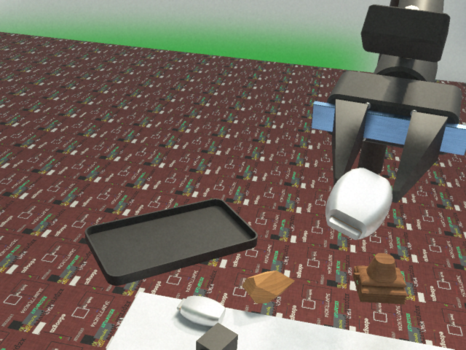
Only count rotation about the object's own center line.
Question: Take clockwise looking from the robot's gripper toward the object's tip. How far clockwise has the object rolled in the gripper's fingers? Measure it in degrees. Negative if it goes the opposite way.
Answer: -14

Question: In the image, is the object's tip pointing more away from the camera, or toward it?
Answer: Toward
